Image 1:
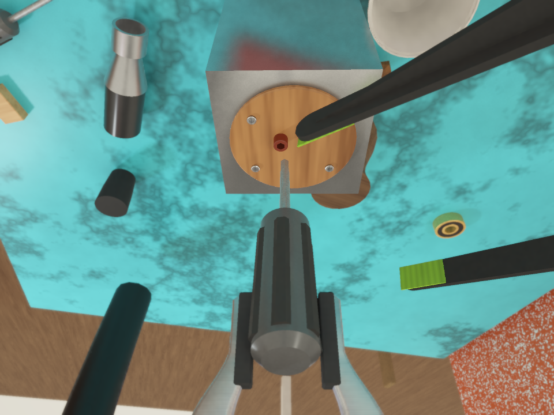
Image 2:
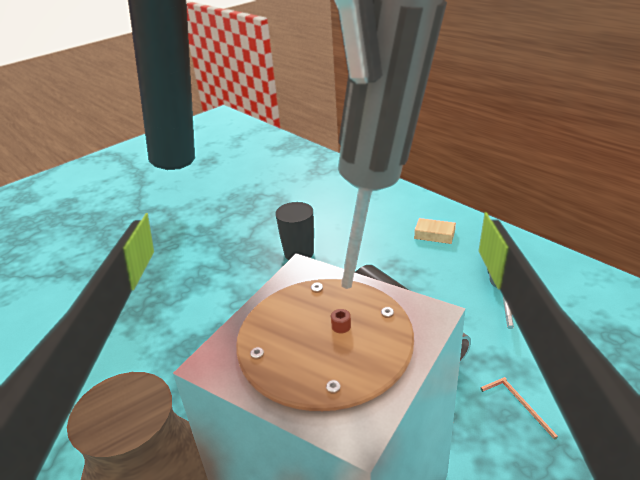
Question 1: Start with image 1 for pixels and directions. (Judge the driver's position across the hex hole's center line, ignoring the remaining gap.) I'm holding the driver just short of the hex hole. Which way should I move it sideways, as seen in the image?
Left.
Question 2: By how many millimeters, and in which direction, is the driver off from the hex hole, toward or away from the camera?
5 mm toward the camera
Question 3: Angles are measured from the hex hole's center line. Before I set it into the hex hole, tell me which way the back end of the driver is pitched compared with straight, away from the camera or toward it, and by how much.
Toward the camera by 12°
